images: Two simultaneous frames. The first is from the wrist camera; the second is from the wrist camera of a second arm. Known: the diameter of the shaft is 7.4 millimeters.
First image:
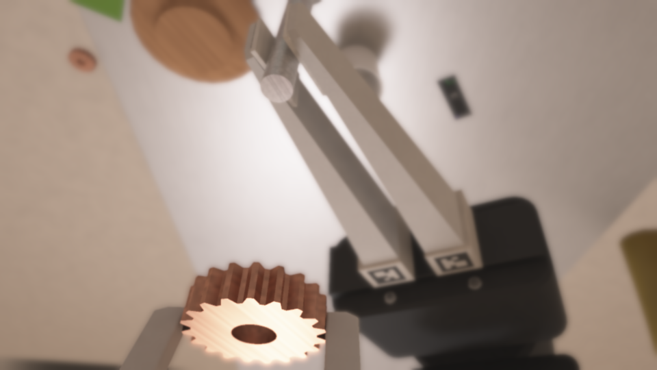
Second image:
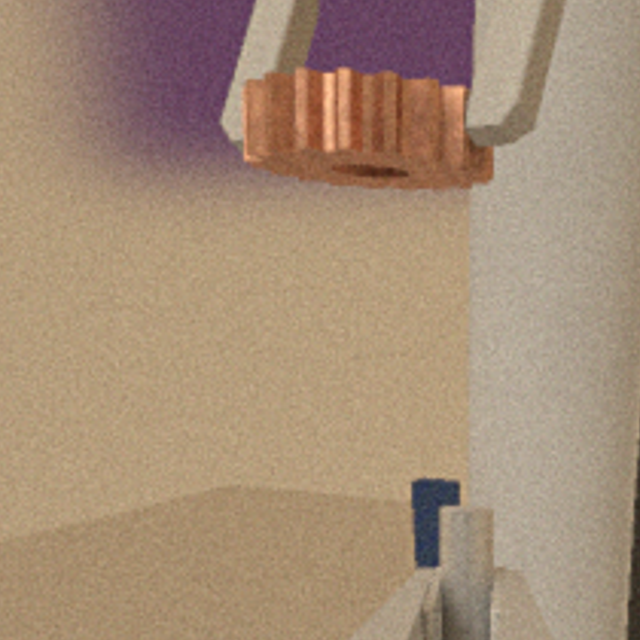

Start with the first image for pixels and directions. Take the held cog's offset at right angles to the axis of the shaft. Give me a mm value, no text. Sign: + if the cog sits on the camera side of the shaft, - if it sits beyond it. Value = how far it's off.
-21

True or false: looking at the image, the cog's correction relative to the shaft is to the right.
False

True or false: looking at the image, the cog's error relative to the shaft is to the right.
True

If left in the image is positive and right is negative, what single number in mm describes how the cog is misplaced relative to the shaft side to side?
-7 mm

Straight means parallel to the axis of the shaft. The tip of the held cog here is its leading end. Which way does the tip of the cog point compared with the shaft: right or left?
Left
